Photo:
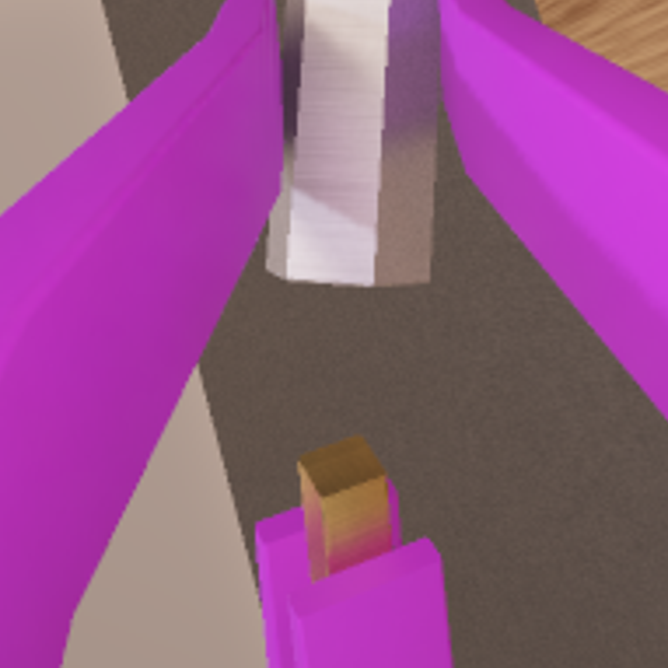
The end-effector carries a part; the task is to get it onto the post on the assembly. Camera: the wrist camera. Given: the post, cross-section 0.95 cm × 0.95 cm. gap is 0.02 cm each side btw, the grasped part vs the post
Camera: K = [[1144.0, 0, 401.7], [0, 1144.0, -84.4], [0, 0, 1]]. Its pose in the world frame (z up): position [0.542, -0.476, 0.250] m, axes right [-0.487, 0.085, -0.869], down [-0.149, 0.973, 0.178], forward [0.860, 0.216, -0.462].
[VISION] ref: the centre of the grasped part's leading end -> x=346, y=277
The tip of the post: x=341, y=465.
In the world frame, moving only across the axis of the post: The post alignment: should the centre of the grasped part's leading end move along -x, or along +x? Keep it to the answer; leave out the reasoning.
+x
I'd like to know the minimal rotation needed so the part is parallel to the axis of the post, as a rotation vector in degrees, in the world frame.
[-18, 0, -18]
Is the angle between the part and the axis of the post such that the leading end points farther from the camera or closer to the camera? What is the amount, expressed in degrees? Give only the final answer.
closer, 24 degrees
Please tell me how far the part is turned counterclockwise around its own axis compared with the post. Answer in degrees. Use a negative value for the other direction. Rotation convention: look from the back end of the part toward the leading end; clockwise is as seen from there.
-35
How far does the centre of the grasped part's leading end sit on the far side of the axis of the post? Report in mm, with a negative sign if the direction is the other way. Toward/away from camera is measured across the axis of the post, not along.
-3
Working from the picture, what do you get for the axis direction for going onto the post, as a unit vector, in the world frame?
[0.00, 1.00, 0.02]
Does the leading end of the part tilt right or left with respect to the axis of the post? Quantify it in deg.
left, 9 degrees
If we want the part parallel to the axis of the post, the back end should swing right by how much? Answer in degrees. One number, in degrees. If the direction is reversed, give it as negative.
-9
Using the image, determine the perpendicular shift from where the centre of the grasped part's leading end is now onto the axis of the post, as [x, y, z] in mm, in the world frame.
[4.1, 0.0, 1.4]
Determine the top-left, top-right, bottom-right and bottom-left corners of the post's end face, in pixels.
x=296, y=456, x=360, y=433, x=388, y=474, x=321, y=499
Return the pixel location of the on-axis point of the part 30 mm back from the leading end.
x=361, y=41
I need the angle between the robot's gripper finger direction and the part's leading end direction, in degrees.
114 degrees
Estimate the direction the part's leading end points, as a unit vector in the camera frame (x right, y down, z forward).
[-0.05, 0.98, -0.21]
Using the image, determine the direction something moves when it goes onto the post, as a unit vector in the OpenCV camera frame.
[0.07, 0.98, 0.21]
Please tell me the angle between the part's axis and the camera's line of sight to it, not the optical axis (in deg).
85 degrees
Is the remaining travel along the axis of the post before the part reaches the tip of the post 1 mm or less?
no
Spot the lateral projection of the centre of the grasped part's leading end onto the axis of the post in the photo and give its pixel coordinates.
x=323, y=267
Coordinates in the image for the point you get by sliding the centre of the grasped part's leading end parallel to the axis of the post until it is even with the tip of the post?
x=364, y=478
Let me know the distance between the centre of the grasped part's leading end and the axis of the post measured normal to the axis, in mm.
4 mm
